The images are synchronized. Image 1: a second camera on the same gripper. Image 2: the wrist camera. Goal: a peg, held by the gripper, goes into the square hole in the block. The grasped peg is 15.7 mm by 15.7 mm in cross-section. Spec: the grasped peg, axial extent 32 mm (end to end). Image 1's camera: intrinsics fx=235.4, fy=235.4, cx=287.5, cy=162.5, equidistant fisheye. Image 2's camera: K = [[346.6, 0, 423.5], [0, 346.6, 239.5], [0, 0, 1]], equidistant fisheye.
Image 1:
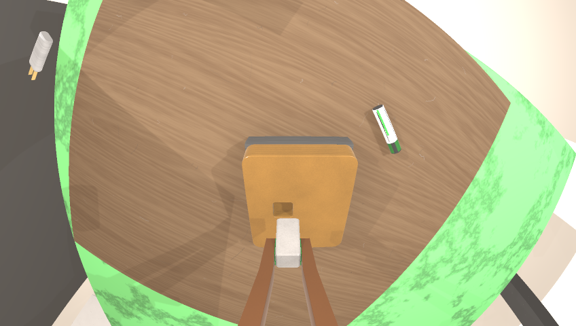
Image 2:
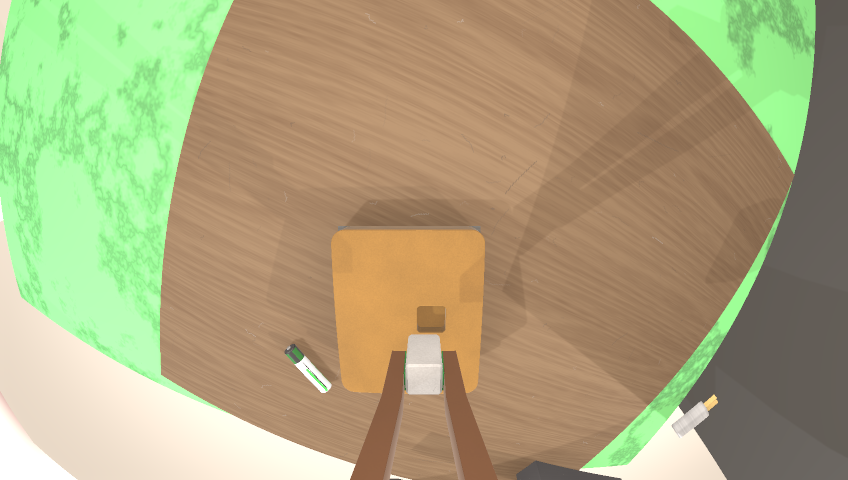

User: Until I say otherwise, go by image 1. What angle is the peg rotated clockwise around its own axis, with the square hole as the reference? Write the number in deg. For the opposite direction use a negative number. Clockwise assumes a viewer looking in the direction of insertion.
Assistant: 0.0
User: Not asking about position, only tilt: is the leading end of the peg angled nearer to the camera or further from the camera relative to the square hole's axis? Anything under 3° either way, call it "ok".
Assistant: ok
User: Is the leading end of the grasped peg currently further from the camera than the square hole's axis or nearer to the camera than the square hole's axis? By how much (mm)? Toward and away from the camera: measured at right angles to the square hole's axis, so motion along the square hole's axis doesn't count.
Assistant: nearer, 6.5 mm
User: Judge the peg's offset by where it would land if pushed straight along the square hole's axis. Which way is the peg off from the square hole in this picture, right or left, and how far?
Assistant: Right, 4.0 mm
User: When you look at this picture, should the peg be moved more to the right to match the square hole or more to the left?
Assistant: left
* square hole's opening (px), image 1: (282, 210)
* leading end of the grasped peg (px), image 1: (287, 225)
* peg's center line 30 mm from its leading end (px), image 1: (287, 258)
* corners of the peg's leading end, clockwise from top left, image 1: (278, 218), (297, 218), (297, 231), (278, 231)
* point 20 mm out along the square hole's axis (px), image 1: (282, 228)
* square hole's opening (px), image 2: (431, 319)
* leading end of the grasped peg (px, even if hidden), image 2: (424, 347)
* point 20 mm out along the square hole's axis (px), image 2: (432, 334)
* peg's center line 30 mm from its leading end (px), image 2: (424, 377)
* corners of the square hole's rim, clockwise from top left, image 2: (416, 306), (445, 306), (445, 332), (416, 332)
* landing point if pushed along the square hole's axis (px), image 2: (424, 329)
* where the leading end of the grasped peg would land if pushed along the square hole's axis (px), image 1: (287, 204)
